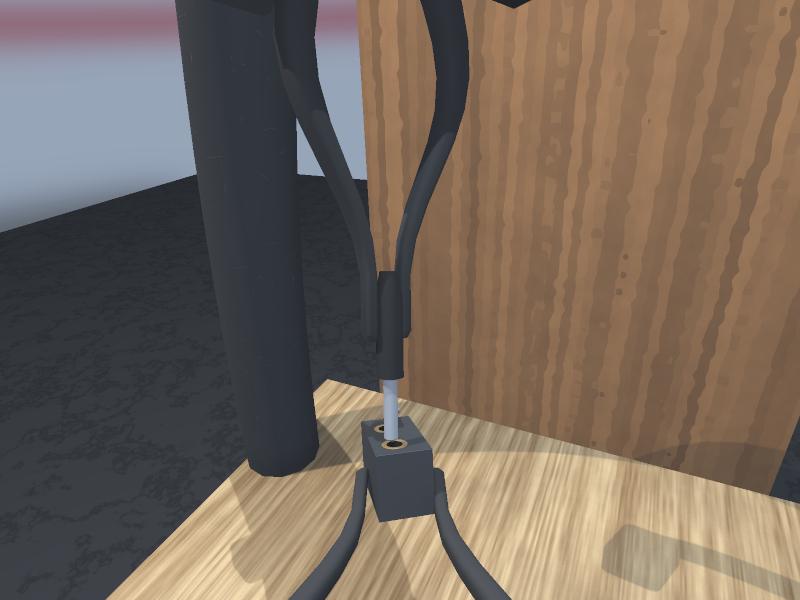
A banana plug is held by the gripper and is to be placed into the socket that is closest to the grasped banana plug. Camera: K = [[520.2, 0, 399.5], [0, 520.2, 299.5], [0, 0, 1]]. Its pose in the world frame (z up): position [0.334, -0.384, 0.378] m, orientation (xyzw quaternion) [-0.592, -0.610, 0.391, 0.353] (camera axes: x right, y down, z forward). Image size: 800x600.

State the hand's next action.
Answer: Shift the banana plug 0.9 mm to the right and 2.0 mm away from the viewer. Then push it straight in.

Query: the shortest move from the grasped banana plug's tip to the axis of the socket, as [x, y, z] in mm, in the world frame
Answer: [-1.9, 0.7, -0.7]

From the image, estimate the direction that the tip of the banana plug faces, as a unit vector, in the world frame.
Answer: [0.36, 0.00, -0.93]

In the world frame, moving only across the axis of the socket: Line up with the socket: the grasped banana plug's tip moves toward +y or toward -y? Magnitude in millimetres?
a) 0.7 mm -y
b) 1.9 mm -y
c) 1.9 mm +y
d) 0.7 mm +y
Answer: d

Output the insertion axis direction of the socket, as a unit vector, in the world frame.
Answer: [0.34, 0.03, -0.94]
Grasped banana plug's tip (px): (391, 439)
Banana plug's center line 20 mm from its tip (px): (390, 369)
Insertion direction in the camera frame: [0.05, 0.99, 0.11]
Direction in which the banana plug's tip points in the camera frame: [0.02, 1.00, 0.09]
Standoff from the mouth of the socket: 2.2 mm
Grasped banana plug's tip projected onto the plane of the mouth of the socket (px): (391, 447)
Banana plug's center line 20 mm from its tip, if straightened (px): (387, 370)
